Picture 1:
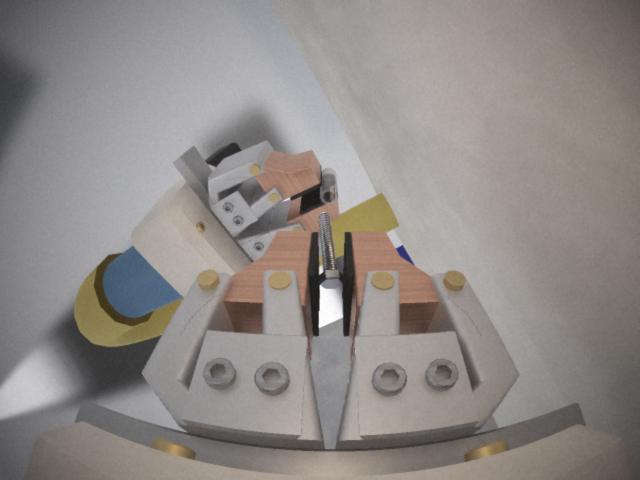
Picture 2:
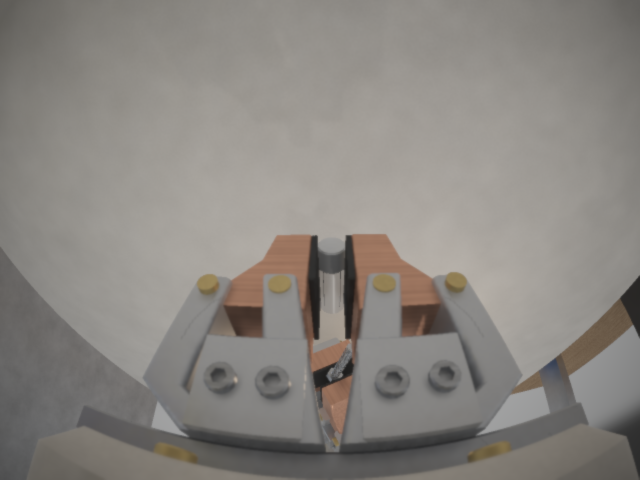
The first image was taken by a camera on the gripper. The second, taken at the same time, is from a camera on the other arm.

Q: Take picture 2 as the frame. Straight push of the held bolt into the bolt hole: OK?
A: Not yet. Swing the held bolt's rear end 16° to the right and 5° away from the viewer, pivoting on its tip. Move the held bolt 7.6 mm to the left and 2.2 mm toward the viewer. Then slide it straight in.

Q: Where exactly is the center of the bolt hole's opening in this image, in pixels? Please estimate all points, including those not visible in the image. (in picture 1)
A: x=329, y=196

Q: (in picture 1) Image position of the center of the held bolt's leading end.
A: x=324, y=215

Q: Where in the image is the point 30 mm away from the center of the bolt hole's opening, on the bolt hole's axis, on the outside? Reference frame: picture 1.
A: x=330, y=238

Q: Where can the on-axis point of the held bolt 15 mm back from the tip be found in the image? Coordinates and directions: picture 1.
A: x=328, y=253

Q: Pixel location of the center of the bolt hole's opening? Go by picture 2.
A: x=332, y=304

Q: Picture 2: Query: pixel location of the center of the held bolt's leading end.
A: x=351, y=346

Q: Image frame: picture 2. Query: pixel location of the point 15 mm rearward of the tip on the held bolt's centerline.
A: x=340, y=366

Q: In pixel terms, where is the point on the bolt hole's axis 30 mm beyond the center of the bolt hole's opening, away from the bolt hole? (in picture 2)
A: x=332, y=353

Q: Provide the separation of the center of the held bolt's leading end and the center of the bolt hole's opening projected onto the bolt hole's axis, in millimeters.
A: 28.2

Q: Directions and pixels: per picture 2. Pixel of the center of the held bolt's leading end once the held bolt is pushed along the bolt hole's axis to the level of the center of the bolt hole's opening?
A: x=355, y=300

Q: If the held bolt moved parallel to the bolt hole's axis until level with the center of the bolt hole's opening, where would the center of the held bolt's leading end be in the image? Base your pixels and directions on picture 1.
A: x=324, y=180

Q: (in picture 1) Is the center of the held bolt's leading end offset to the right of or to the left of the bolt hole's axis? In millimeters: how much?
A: 2.0 mm left

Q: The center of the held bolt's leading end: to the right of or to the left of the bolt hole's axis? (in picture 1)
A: left
